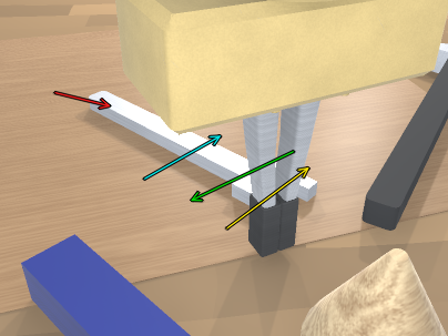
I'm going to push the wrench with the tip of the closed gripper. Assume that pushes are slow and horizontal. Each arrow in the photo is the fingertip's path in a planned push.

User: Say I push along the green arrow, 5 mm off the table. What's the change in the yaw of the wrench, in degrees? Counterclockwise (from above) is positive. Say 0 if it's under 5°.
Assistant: -35
